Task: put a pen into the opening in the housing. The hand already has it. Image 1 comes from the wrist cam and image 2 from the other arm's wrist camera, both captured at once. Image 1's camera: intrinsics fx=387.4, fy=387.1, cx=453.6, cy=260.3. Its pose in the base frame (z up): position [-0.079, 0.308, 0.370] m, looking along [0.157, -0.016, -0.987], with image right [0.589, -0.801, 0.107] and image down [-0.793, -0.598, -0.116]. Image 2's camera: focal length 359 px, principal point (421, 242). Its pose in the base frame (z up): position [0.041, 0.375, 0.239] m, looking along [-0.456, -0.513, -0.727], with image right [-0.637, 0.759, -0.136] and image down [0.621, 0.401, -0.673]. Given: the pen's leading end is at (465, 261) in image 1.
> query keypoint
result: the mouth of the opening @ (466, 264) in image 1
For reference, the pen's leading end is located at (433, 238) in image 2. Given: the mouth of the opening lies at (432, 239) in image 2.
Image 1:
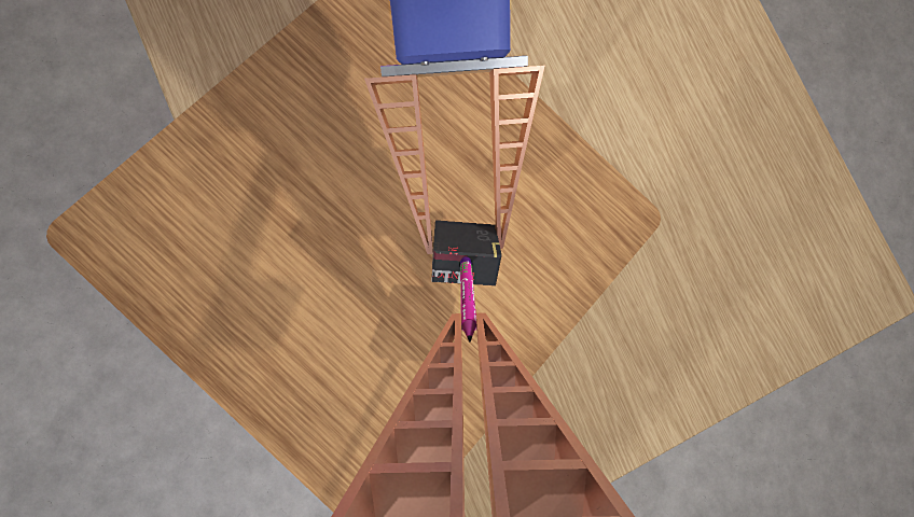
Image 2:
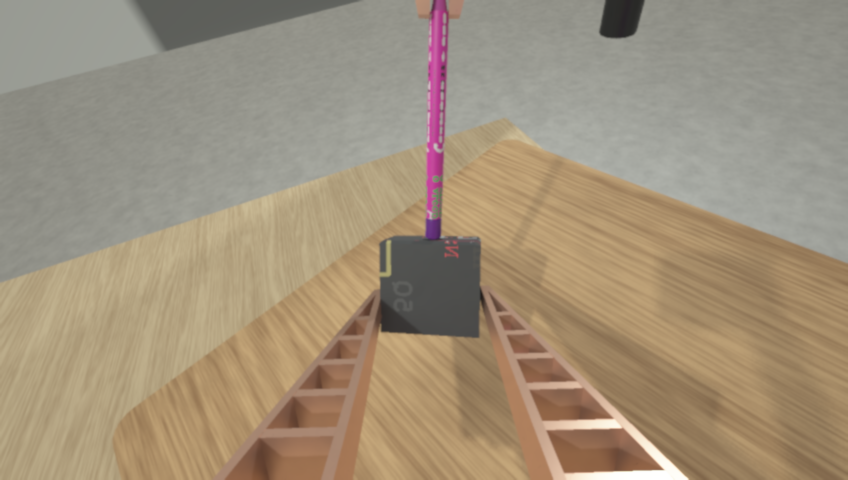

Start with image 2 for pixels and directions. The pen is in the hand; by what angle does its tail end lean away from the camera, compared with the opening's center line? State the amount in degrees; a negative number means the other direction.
-15

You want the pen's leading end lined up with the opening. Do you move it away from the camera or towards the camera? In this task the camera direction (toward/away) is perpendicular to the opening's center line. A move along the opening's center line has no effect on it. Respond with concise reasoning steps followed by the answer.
Image 2: leading end at (433, 238), opening at (432, 239)
Image 1: leading end at (465, 261), opening at (466, 264)
Let g be the gap along the axis, d the offset away from image 2's camera, and s the offset to the right in image 2
s ≈ 0.2 mm
In image 2 it looks 0.5 mm out along the axis: 0.99 g + 0.1 d = 0.5
In image 1 it looks -1.7 mm out along the axis: 0.57 g + 0.82 d - 0.04 s = -1.7
Solving: g = 0.8 mm, d = -2.6 mm
Final answer: away

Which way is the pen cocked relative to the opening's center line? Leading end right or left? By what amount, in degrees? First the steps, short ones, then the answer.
Leading end at (433, 238)
50 mm back along its center line: (436, 118)
If it were straight, that would be at (433, 121)
The difference has a component of 2.7 px right
At about 2.45 px/mm, that's 2.7 / 2.45 = 1.1 mm
Its tail end leans asin(1.1 / 50) = 1° that way, so its leading end points left
Final answer: left, 1 deg
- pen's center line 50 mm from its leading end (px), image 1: (467, 293)
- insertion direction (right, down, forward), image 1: [-0.02, -0.57, 0.82]
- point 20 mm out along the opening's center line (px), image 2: (432, 194)
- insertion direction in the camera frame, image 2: [0.00, 0.99, 0.11]
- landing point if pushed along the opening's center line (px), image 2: (433, 239)
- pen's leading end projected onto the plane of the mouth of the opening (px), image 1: (465, 260)

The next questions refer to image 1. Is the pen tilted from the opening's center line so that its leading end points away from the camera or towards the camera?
away

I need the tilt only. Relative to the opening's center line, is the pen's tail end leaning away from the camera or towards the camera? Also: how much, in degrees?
towards, 15 deg

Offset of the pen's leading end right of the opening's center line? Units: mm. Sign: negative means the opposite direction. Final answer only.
-0.1
